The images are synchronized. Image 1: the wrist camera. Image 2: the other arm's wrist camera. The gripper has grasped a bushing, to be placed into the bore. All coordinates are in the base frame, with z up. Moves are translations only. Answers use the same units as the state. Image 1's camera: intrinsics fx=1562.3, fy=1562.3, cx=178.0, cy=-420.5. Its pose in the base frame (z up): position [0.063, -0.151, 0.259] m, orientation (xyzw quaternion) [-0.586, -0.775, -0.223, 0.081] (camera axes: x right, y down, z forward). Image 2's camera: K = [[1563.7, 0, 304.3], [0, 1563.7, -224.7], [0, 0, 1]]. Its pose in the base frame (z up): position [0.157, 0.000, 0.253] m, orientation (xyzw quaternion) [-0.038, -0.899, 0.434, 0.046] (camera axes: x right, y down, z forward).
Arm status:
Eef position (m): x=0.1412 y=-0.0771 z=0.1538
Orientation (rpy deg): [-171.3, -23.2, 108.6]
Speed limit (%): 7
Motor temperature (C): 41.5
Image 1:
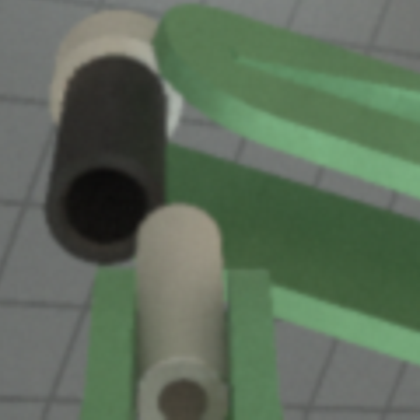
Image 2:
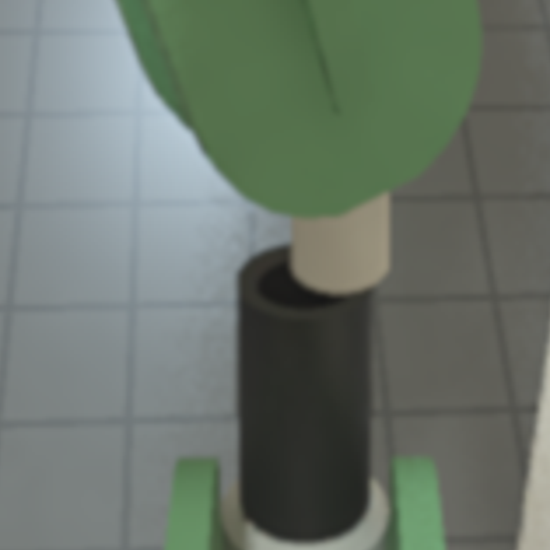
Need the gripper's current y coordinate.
-0.0771
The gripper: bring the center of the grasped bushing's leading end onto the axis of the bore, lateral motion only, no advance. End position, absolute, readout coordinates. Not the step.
x=0.1433 y=-0.0834 z=0.1509
